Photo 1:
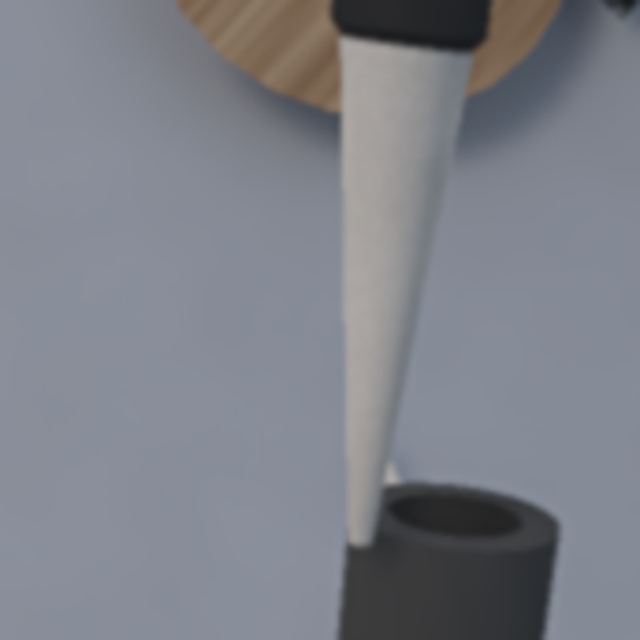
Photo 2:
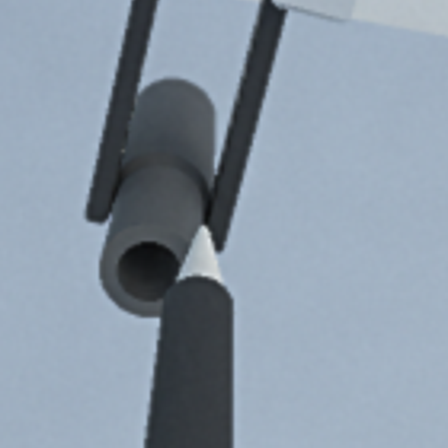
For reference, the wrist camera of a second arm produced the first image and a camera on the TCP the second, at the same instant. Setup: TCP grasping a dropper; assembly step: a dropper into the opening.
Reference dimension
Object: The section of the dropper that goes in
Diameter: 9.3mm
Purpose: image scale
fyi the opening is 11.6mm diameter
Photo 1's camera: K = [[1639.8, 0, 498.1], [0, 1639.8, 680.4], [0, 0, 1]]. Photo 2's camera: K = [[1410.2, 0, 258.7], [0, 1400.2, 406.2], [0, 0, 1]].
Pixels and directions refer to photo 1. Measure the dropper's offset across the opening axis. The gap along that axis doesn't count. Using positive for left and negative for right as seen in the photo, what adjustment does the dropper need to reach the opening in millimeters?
-8 mm
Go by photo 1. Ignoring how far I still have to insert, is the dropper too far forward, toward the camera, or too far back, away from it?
It's too far forward.
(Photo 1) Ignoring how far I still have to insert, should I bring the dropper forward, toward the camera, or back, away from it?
I should bring it back.
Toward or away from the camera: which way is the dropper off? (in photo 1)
Toward the camera
